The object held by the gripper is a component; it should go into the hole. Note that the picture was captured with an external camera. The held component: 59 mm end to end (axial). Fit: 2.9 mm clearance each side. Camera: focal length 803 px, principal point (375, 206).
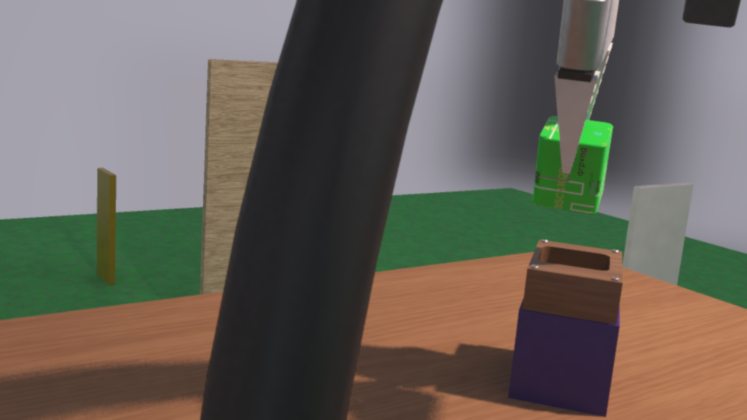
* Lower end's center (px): (568, 196)
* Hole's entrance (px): (574, 257)
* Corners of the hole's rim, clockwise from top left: (543, 245), (610, 254), (609, 271), (536, 261)
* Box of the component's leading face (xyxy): [532, 179, 602, 215]
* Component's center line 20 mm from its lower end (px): (570, 175)
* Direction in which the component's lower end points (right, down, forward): [-0.01, 0.88, 0.47]
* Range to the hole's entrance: 69.5 cm
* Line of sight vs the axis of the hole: 76°
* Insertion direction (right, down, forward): [-0.08, 0.97, 0.21]
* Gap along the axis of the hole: 0.0509 m
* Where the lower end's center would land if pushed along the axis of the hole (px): (560, 255)
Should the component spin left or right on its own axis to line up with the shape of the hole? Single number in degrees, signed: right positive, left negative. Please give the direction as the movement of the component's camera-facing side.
4
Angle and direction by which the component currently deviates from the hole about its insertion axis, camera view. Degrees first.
4° clockwise
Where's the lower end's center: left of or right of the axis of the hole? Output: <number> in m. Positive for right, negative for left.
-0.0118
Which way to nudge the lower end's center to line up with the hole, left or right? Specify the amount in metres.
Right, 0.0118 m
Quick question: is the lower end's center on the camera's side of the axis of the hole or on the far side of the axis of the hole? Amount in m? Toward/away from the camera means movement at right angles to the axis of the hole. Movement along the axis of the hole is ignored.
Hard to tell from this view: somewhere between 0.0100 m to the camera's side and 0.0050 m to the far side. A closer look or another angle would help.
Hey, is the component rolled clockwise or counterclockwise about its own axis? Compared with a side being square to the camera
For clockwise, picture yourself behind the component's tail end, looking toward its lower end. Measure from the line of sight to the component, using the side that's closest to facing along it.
Clockwise
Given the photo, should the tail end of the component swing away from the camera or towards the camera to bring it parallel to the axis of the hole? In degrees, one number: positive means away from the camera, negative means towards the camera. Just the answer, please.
16
